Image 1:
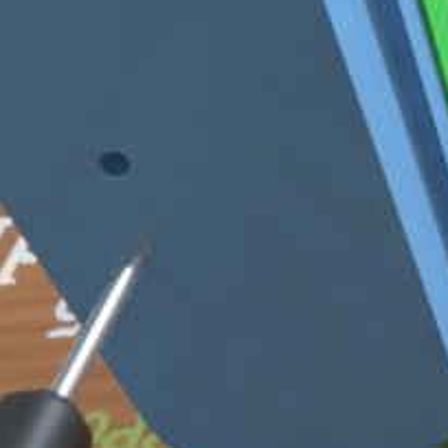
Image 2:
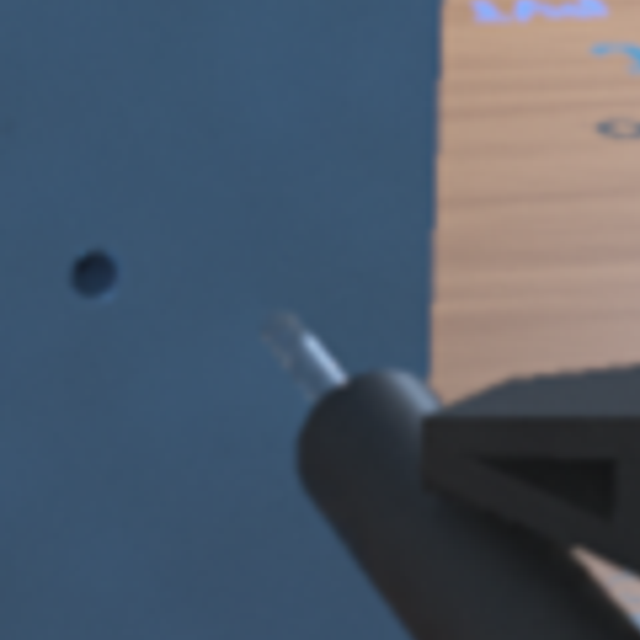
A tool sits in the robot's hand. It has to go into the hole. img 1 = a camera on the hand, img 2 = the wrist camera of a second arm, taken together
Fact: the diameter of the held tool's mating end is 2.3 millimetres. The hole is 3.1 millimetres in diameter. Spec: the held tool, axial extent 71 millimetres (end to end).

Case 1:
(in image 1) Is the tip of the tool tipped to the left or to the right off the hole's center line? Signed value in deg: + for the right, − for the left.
6.9
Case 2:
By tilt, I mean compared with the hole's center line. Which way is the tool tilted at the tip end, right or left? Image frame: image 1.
Right
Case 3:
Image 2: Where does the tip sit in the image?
[265, 311]
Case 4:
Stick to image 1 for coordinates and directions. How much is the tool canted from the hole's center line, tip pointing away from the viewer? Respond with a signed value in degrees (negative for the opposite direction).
-2.9
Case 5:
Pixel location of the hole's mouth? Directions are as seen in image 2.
[95, 276]
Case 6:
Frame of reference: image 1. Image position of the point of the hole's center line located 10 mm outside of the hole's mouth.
[87, 237]
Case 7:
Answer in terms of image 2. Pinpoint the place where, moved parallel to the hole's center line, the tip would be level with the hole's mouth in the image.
[207, 258]
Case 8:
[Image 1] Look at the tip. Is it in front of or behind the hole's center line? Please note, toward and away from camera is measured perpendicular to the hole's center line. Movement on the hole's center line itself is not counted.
in front
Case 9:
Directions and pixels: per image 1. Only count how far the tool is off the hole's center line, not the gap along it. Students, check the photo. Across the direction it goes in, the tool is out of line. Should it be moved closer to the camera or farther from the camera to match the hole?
Farther
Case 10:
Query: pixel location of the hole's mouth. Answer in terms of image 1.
[114, 166]
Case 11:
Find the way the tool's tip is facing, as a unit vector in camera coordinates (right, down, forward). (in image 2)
[-0.26, -0.34, 0.90]
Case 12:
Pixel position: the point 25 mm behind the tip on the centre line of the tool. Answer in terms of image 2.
[374, 447]
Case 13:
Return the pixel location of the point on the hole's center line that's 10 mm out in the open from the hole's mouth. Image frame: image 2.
[148, 329]
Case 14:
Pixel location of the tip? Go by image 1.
[155, 219]
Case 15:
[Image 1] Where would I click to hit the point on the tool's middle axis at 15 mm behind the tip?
[91, 338]
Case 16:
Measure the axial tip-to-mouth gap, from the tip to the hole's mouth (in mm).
10.3 mm
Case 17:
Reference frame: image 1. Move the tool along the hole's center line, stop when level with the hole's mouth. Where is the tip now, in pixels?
[182, 142]
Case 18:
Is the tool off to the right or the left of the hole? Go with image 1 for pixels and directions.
It's off to the right.
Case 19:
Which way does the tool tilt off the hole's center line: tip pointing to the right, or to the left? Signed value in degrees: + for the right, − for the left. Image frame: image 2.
7.1
